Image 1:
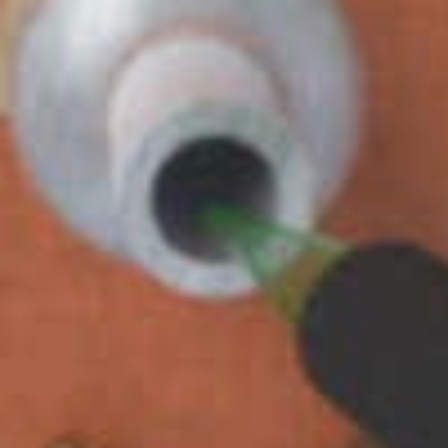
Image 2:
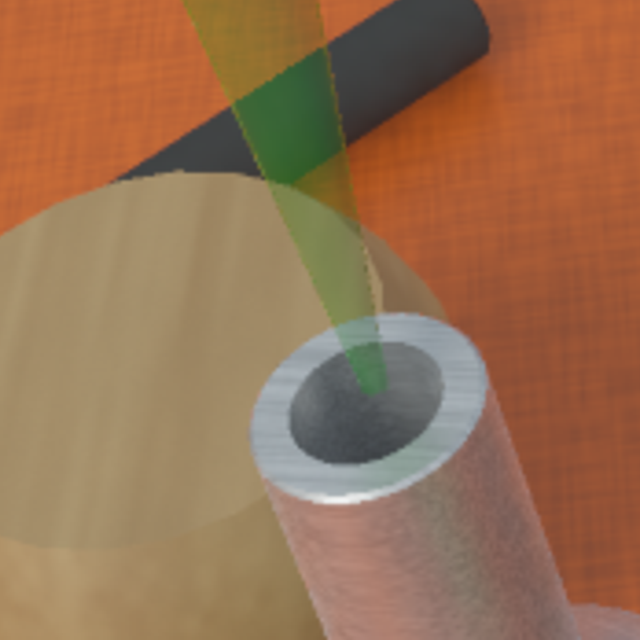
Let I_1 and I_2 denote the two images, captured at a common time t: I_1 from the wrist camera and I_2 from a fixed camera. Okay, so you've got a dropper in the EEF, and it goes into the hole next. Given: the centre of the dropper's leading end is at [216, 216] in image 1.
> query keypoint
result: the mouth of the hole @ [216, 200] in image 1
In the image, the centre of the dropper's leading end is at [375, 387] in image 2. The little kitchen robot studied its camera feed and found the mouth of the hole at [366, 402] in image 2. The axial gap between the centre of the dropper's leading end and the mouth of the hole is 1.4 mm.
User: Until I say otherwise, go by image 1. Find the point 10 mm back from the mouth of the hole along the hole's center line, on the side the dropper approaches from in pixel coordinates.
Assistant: [223, 226]
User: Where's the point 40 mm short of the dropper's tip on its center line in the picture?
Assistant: [382, 330]
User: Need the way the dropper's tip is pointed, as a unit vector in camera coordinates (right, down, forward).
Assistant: [-0.39, -0.38, 0.84]
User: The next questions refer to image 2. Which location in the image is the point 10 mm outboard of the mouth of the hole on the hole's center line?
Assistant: [332, 314]
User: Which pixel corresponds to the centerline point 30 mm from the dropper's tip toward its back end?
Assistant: [270, 54]
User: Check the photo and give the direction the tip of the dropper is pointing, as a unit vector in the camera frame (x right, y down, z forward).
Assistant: [0.24, 0.92, 0.30]
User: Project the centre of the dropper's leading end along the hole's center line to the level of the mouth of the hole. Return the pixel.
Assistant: [380, 399]
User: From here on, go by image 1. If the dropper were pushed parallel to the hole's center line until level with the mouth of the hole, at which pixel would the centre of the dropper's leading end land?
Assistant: [216, 212]
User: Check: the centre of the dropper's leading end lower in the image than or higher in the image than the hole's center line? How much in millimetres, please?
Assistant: lower, 1 mm
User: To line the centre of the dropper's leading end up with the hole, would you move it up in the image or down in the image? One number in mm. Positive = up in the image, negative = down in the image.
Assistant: 1
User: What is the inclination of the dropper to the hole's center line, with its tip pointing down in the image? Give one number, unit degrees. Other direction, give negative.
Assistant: 0.1
